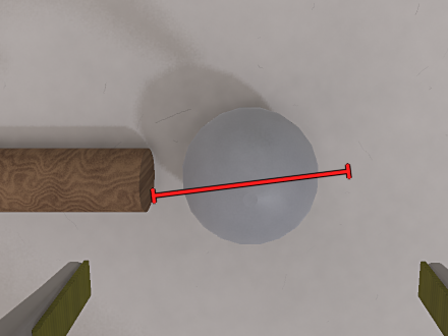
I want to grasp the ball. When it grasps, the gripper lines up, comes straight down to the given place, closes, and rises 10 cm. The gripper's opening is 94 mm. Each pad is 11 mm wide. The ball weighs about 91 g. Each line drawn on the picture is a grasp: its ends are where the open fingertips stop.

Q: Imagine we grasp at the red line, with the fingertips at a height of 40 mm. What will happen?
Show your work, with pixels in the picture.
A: Open fingertips: (153, 195) and (348, 171)
Way in: clear.
The fingers overlap it by 27 mm from their tips.
Width at the pads: 64 mm
Once gripped, the pads press on it about 10° from head-on.
Weight: about 91 g
Center of mass: (250, 174), 2 mm horizontally from the middle of where it's gripped
The pads can hold that.
Answer: It's held firmly, and lifts cleanly.
